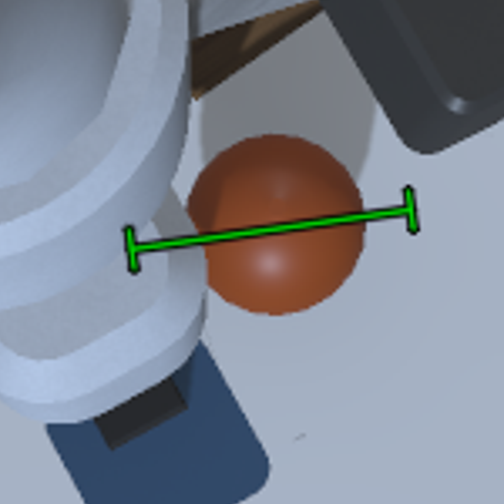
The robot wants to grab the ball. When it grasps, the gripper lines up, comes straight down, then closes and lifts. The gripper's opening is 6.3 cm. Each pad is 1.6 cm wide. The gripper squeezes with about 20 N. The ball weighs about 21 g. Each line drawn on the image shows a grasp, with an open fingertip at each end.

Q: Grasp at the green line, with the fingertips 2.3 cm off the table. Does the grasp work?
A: Yes
